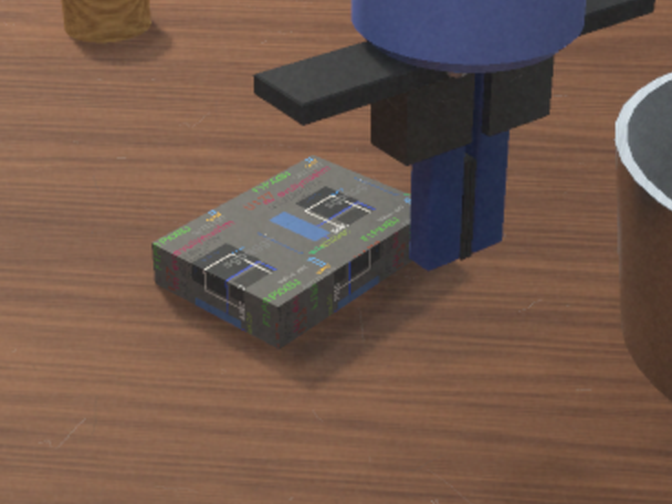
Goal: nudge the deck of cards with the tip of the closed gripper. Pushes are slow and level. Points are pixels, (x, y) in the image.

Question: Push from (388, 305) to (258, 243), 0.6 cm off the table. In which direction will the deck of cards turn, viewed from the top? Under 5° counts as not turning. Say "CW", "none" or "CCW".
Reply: CW
